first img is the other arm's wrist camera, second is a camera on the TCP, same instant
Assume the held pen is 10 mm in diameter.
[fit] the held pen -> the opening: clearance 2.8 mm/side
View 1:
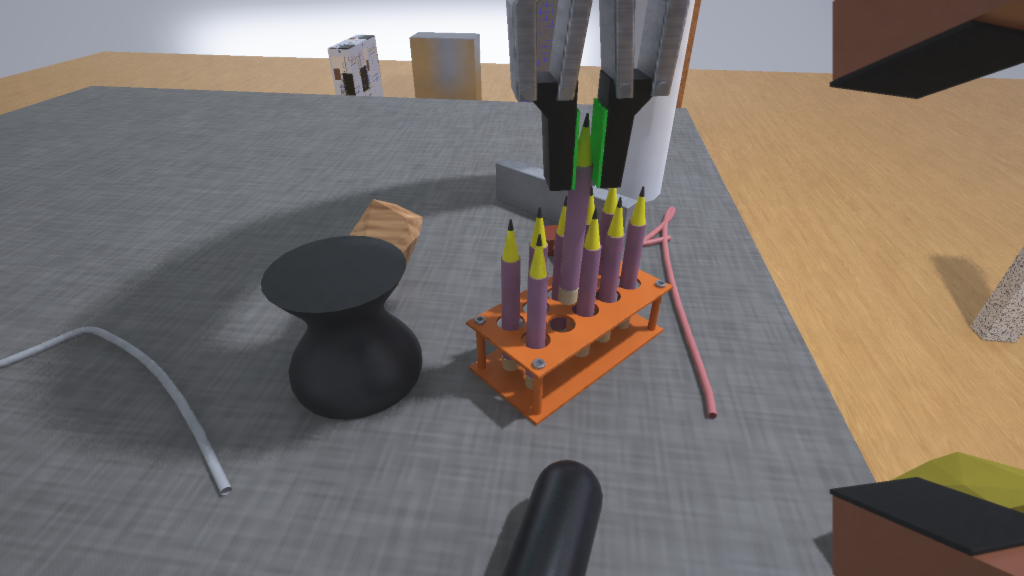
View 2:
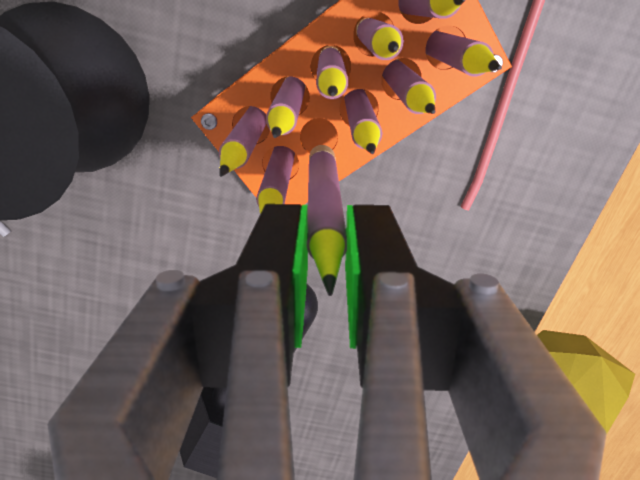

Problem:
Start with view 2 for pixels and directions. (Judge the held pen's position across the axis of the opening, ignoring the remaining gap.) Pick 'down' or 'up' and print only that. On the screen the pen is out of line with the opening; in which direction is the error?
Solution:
down

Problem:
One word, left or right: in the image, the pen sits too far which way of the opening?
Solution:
right

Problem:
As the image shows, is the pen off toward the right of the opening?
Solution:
Yes
